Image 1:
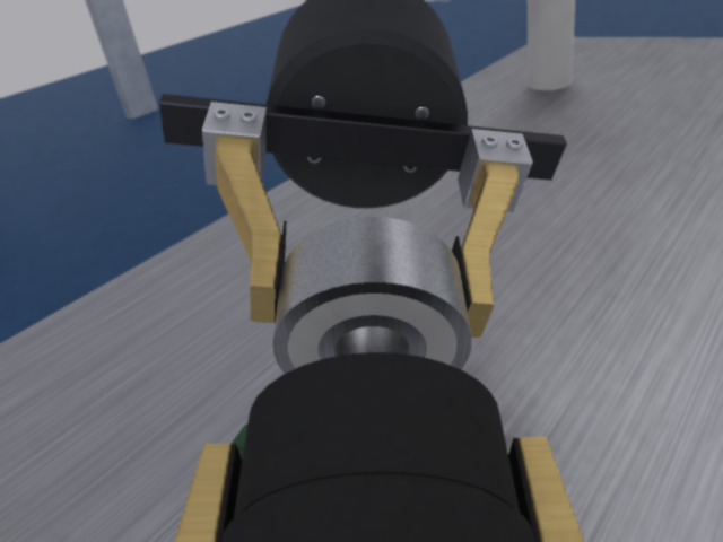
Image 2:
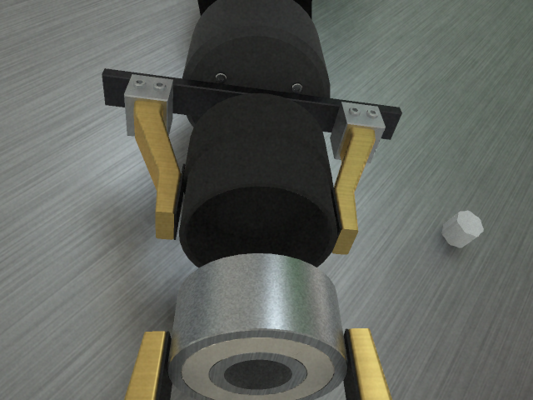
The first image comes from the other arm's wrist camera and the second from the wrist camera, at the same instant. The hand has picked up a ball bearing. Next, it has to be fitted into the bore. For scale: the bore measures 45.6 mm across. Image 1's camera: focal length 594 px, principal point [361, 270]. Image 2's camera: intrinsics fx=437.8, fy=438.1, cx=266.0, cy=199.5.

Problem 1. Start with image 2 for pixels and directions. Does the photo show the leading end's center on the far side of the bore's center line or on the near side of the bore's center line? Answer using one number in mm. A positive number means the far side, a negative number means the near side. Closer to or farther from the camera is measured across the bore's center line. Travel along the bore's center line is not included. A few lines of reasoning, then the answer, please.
Image 2: leading end at [257, 303], bore at [258, 240]
Image 1: leading end at [372, 350], bore at [374, 427]
Let g be the gap along the axis, d the offset away from image 2's camera, and s the offset to the right in image 2
s ≈ -0.5 mm
In image 2 it looks 17.8 mm out along the axis: 0.76 g + 0.65 d = 17.8
In image 1 it looks 16.9 mm out along the axis: 0.86 g - 0.5 d + 0.08 s = 16.9
Solving: g = 21.2 mm, d = 2.6 mm
So: 2.6

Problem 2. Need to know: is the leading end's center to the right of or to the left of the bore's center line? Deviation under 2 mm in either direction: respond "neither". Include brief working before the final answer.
Leading end at [257, 303], bore at [258, 240]
Gap along the axis ≈ 21.2 mm
Pushed straight in, it lands at [257, 246]
Its miss has a component of 1.4 px left
Scale that way ≈ 3.14 px/mm
Offset = 1.4 / 3.14 = 0.4 mm
So: neither
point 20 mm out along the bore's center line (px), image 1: [371, 347]
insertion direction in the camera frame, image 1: [0.01, 0.71, -0.71]
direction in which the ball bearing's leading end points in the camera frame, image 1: [0.01, 0.71, -0.71]
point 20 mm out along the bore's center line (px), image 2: [259, 294]
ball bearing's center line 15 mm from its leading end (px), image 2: [257, 353]
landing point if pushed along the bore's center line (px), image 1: [374, 433]
